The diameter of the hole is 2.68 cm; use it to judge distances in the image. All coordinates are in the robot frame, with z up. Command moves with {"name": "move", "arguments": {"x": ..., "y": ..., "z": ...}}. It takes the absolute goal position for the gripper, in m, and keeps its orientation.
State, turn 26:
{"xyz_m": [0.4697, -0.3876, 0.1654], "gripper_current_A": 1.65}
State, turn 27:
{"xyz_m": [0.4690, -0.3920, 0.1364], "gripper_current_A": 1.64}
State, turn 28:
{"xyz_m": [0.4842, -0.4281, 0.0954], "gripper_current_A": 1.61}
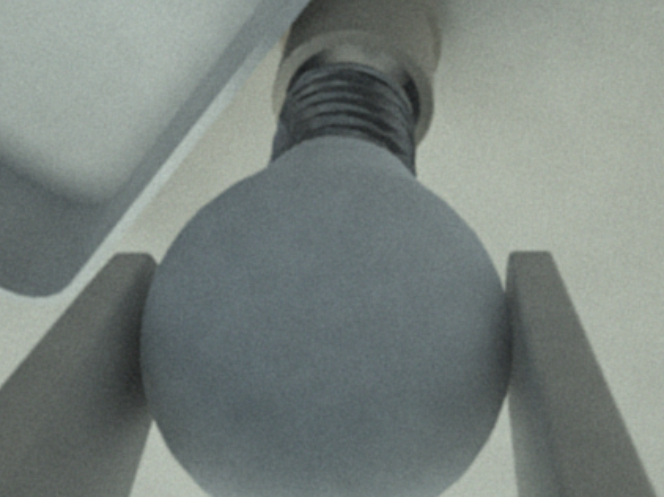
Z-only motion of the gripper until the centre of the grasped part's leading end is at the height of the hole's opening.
{"name": "move", "arguments": {"x": 0.4842, "y": -0.4281, "z": 0.0888}}
